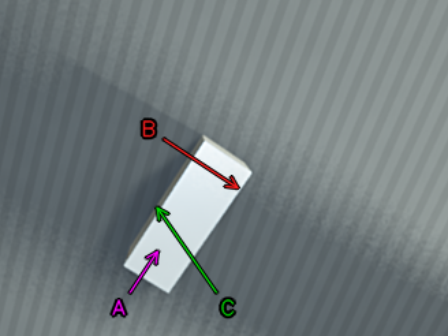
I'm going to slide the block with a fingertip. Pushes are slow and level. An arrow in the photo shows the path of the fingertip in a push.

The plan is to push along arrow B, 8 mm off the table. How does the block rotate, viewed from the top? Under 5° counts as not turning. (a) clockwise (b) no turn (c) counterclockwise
a
